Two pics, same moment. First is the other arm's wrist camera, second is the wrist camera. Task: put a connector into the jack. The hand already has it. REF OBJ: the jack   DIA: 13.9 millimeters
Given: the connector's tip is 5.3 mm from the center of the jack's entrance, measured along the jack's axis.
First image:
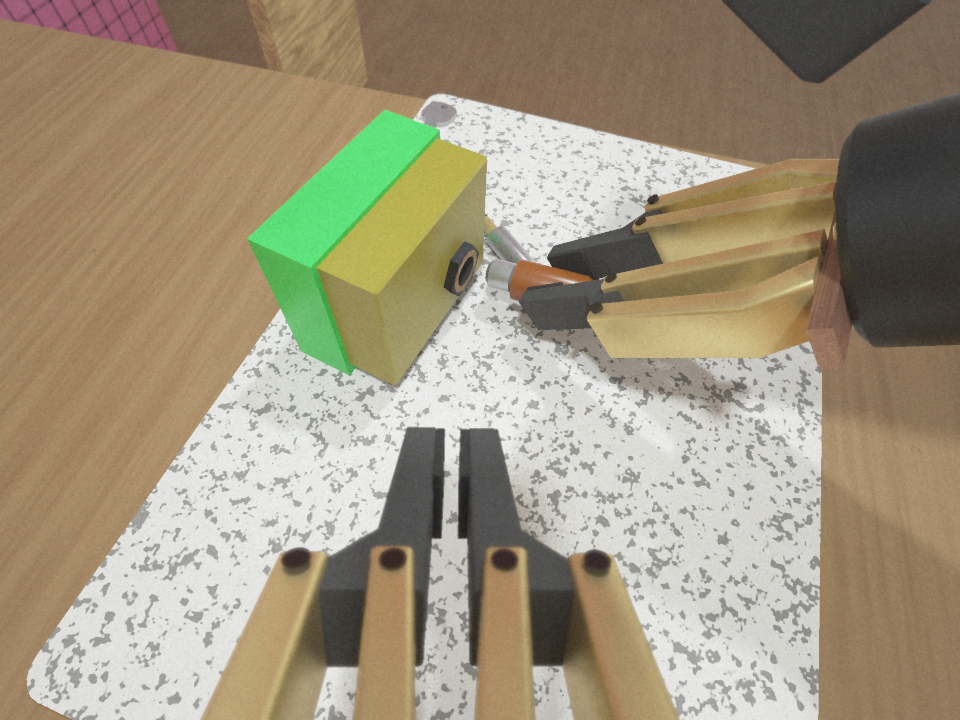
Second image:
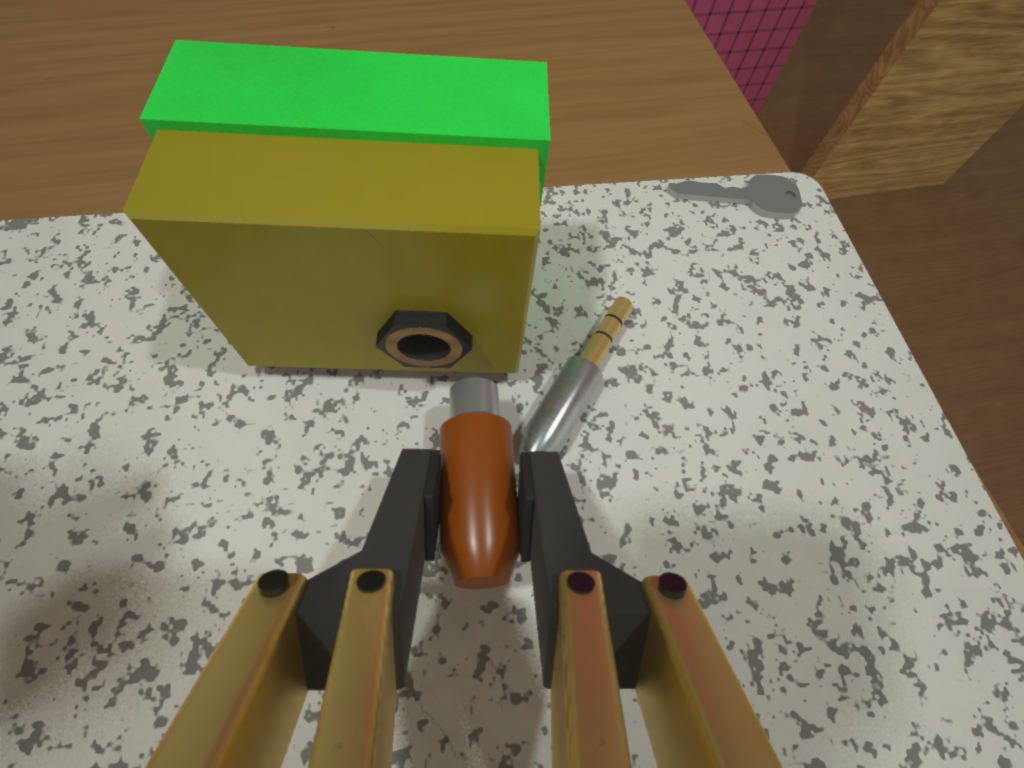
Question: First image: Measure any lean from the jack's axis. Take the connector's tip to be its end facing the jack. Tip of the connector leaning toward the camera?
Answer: No

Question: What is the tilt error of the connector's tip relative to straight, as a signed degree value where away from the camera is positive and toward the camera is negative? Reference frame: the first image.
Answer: +3°
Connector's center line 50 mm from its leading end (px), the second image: (481,573)
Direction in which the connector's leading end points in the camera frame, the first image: [-0.91, -0.30, 0.29]
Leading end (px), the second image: (473,385)
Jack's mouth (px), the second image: (424,348)
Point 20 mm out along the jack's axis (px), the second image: (418,419)
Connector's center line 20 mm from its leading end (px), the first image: (529,282)
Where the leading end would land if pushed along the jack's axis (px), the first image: (479,267)
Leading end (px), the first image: (489,271)

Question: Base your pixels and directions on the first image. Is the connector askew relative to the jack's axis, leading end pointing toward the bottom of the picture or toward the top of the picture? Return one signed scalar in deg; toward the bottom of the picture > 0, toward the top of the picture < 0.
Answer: 7

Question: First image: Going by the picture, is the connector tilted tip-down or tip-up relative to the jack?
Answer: tip-down

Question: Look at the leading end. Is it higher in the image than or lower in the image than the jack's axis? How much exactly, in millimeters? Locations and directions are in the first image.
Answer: Higher, 3.9 mm

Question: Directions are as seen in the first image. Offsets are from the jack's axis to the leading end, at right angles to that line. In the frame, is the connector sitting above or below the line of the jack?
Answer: Above
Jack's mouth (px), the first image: (465,271)
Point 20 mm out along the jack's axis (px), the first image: (506,288)

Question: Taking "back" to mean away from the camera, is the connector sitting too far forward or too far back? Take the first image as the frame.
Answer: too far back

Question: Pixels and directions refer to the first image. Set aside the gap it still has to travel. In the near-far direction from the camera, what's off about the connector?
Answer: It's too far from the camera.
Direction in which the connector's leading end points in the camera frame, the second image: [-0.07, -0.84, 0.54]
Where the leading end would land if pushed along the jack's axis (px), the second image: (474,368)
